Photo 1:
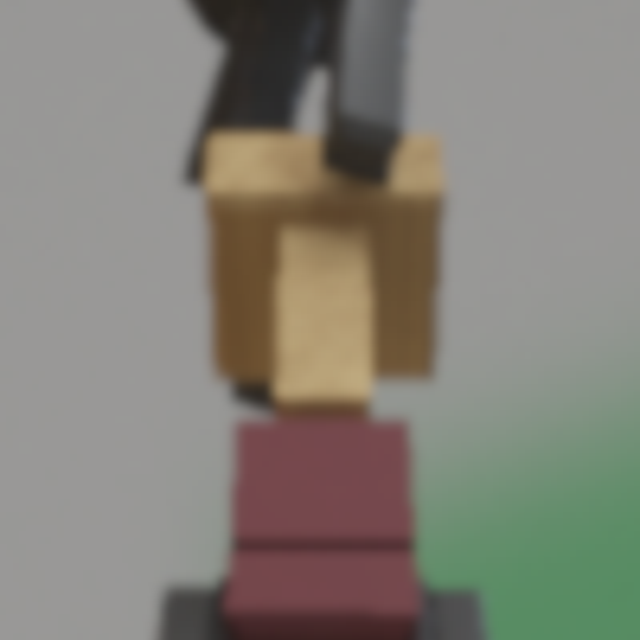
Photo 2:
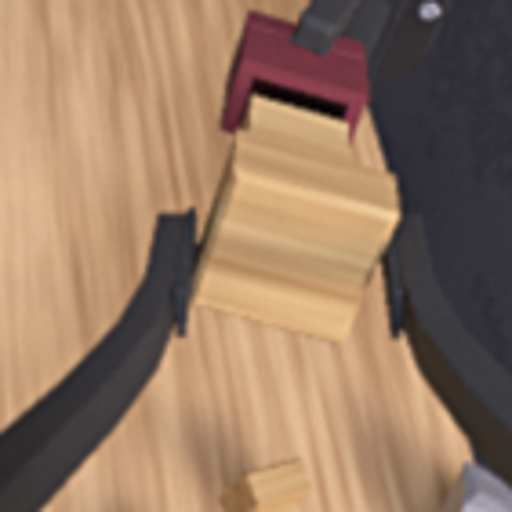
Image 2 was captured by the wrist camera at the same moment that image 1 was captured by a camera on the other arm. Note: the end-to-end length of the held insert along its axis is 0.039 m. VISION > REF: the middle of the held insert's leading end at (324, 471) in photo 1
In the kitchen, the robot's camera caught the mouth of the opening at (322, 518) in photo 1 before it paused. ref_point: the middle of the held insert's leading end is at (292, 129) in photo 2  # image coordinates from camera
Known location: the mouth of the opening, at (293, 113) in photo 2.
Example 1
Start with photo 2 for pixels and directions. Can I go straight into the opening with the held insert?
Yes. It's lined up and straight, so push it straight in.
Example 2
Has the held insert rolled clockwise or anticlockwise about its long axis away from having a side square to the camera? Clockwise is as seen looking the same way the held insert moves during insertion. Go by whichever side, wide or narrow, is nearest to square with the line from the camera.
clockwise
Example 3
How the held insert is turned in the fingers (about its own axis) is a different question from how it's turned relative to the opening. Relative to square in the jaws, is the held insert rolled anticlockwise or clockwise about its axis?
clockwise
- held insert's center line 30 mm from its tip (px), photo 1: (324, 277)
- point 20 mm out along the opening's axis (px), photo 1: (322, 376)
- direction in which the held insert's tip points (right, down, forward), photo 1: [-0.03, 0.65, -0.76]
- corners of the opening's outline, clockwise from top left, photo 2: (253, 76), (349, 104), (332, 149), (237, 121)
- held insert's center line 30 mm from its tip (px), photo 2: (290, 226)
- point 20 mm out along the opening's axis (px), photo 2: (292, 170)
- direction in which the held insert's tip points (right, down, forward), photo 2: [0.06, -0.46, 0.89]
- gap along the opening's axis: 6.4 mm
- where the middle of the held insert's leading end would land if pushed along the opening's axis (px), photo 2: (292, 112)
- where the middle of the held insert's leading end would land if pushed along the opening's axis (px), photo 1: (324, 519)
